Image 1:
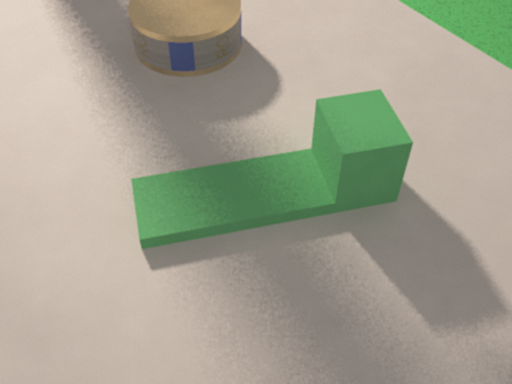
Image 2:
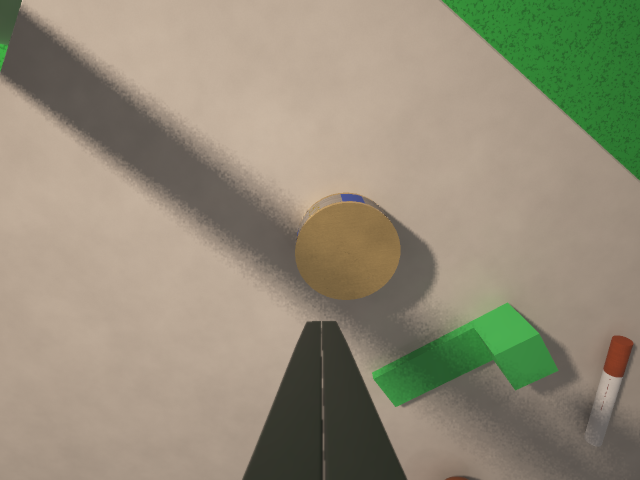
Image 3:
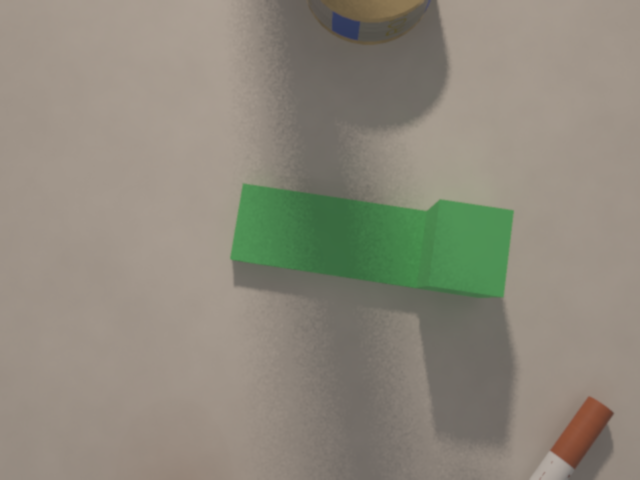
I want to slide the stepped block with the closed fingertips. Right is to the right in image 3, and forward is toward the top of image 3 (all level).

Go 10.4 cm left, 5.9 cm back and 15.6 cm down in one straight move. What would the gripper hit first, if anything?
Nothing
